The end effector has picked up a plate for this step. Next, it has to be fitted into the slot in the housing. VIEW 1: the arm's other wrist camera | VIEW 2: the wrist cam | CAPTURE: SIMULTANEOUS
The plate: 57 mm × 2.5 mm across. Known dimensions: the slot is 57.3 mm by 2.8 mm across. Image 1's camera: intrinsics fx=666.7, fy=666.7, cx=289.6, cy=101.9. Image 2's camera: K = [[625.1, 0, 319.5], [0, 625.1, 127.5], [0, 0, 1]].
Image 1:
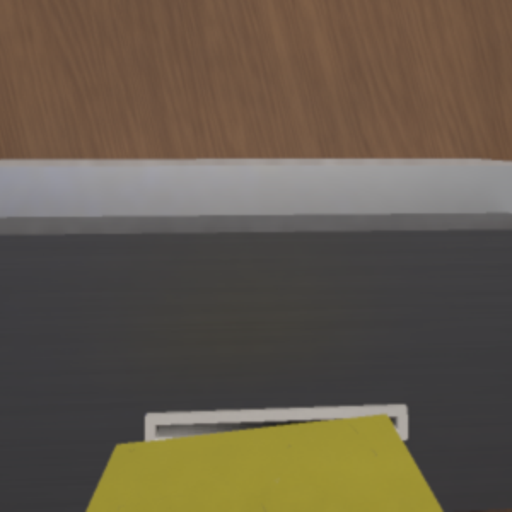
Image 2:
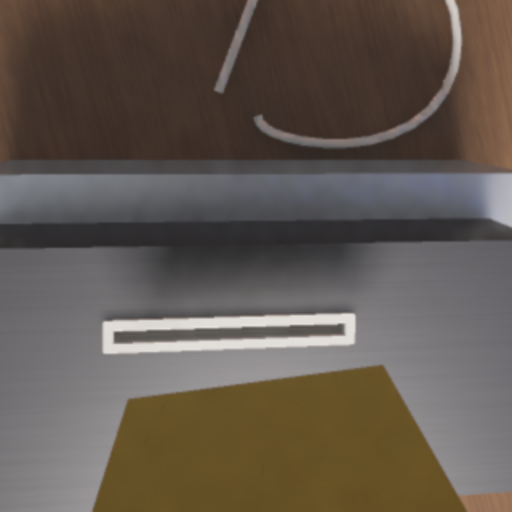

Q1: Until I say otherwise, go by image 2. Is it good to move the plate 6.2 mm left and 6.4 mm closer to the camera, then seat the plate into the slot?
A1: Not yet. Swing the plate's rear end 2° closer to the camera, pivoting on its leading end. Turn it 5° clockwise, as seen from its rear end. Then make that move, and guide it straight in.
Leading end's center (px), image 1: (254, 434)
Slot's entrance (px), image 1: (278, 428)
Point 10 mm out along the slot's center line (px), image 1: (281, 447)
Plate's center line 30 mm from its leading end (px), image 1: (256, 507)
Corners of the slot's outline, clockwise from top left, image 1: (155, 426), (397, 417), (397, 429), (155, 438)
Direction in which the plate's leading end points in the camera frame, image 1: [-0.07, 0.09, 0.99]
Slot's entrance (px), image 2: (232, 333)
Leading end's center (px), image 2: (259, 386)
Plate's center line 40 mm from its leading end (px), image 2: (272, 502)
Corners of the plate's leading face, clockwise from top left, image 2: (128, 398), (382, 364), (383, 374), (129, 409)
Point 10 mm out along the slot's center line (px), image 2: (231, 347)
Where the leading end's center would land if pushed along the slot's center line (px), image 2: (257, 356)
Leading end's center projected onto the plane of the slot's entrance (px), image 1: (251, 402)
